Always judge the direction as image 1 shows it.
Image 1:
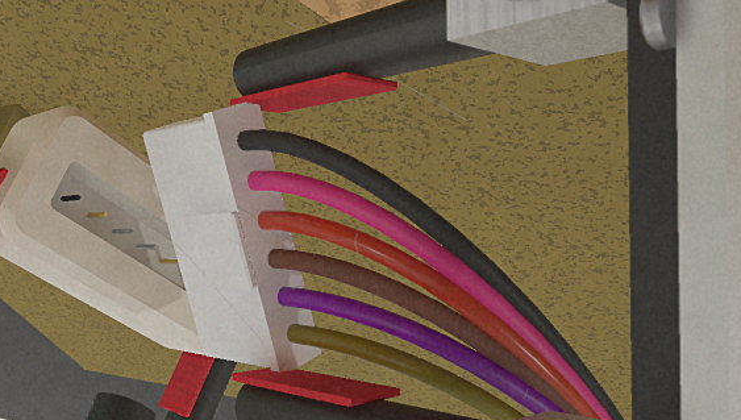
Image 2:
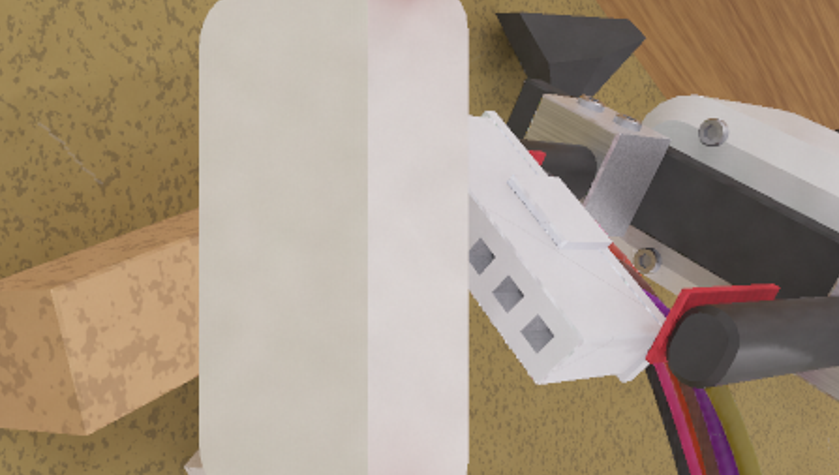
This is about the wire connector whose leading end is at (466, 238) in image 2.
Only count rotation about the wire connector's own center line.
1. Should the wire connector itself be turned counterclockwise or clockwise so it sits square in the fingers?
clockwise
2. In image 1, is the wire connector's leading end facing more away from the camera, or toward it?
away
